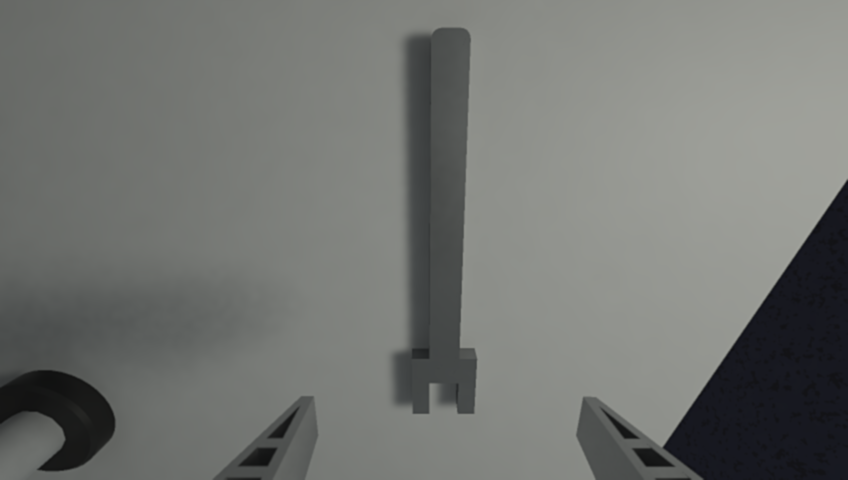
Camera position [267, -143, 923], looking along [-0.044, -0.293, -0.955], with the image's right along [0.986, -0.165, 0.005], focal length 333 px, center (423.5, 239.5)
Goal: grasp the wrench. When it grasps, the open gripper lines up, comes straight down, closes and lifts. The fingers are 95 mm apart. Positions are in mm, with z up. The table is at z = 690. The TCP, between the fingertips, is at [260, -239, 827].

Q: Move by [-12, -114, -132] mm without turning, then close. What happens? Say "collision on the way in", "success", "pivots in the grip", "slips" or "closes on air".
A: pivots in the grip

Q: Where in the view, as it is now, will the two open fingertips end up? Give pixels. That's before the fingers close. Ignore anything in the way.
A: [385, 398] and [498, 398]

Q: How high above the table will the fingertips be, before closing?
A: 5 mm
